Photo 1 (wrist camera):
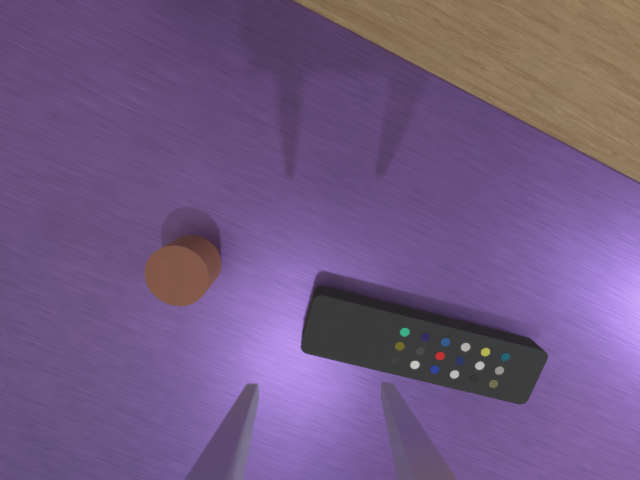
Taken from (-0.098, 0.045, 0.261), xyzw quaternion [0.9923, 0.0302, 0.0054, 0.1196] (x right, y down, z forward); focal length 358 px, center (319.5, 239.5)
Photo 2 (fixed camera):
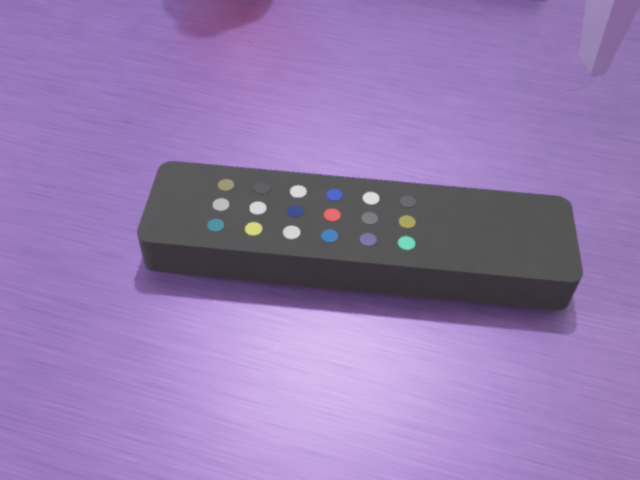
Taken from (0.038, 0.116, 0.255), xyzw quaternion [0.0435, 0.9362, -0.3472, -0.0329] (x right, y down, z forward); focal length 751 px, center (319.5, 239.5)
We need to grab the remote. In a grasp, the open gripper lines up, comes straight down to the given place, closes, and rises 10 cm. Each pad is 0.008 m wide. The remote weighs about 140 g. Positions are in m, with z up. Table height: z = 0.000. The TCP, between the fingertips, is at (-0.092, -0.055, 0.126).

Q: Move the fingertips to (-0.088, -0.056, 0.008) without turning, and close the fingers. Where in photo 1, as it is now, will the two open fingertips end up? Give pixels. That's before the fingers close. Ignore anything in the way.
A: (289, 290) and (359, 290)

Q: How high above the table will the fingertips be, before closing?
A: 0.008 m

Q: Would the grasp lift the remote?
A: No.
